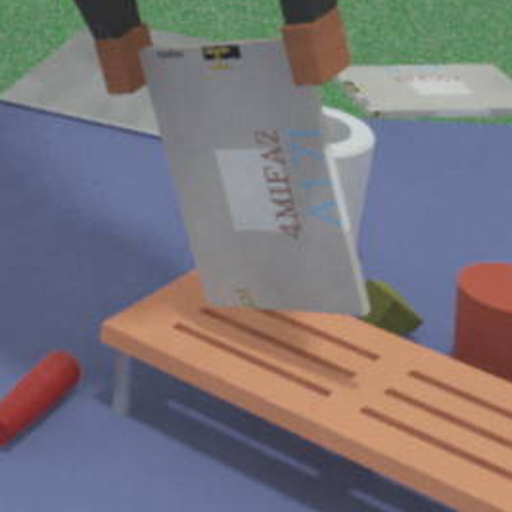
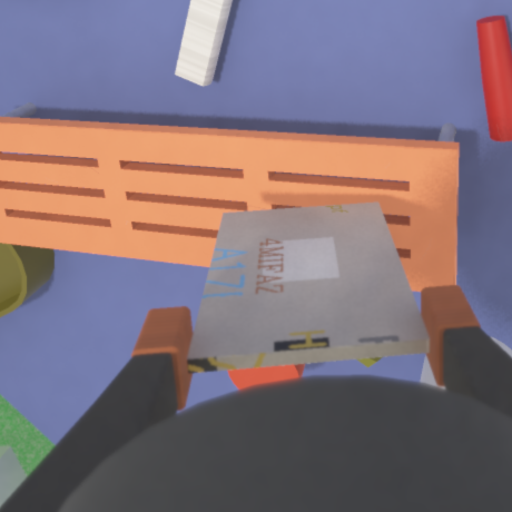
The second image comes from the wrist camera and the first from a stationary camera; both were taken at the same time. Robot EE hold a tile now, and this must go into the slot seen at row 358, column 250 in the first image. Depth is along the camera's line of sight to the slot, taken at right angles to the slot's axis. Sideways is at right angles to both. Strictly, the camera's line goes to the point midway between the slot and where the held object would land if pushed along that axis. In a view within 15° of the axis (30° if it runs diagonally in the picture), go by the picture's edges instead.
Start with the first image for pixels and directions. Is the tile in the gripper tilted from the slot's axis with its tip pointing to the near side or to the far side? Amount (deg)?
3° to the near side

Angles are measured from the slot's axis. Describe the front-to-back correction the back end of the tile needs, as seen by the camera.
Leaning toward the camera

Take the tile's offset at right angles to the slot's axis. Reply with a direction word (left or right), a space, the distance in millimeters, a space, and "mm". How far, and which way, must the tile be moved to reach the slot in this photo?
left 7 mm

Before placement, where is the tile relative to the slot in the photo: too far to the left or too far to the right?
It's too far to the right.

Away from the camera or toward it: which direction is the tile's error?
Toward the camera.

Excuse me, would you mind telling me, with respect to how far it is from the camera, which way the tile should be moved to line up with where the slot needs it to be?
Farther from the camera

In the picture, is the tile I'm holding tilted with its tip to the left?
No

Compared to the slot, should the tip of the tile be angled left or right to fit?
Left.
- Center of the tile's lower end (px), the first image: [285, 308]
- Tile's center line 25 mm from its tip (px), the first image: [263, 220]
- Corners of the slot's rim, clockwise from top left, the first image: [171, 327], [178, 322], [333, 392], [326, 397]
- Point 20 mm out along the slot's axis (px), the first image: [260, 292]
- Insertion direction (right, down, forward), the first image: [-0.02, 0.89, 0.45]
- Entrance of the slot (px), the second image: [336, 181]
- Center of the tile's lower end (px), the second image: [301, 211]
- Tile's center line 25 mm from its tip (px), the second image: [303, 248]
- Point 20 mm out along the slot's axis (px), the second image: [319, 211]
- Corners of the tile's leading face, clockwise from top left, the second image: [223, 212], [378, 201], [378, 211], [223, 222]
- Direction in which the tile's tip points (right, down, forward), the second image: [-0.08, -0.25, 0.96]
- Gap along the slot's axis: 17 mm
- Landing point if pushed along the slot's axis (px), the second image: [318, 185]
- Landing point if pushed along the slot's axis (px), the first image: [276, 364]
